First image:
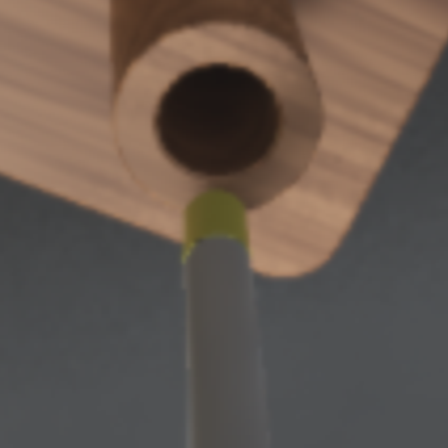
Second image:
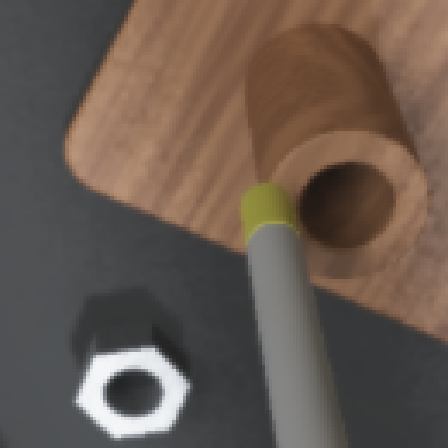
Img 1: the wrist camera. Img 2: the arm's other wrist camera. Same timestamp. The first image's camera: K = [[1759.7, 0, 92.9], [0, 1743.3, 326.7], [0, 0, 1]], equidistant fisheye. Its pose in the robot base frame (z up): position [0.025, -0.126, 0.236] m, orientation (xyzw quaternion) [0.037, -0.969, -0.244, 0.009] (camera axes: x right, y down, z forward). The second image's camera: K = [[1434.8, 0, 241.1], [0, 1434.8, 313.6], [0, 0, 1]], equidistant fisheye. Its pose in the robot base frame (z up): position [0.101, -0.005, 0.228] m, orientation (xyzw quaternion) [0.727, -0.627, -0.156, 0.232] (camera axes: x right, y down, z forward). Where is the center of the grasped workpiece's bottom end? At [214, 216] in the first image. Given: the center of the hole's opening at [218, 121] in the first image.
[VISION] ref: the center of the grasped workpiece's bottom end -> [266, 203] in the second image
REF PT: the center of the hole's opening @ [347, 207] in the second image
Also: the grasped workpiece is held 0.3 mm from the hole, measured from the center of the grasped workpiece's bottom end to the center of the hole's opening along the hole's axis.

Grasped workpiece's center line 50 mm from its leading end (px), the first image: [228, 424]
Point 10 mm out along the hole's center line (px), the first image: [224, 153]
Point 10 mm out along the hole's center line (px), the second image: [356, 240]
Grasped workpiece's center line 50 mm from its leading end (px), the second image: [300, 385]
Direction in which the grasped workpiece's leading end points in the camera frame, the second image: [-0.07, -0.50, 0.86]
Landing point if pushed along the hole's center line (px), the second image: [265, 203]
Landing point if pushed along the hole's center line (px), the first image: [214, 215]

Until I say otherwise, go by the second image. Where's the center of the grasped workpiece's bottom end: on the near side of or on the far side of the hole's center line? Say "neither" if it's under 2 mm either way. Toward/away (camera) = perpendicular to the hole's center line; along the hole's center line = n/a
Near side

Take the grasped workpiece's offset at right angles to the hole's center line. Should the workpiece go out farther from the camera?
Yes

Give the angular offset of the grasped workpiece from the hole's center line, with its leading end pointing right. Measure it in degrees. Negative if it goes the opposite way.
-1

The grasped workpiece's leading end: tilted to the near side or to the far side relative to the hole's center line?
Far side

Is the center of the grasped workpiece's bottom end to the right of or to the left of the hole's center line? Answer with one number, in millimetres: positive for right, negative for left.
-11.9

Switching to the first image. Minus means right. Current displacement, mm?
2.3 mm

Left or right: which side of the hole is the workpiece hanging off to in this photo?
left
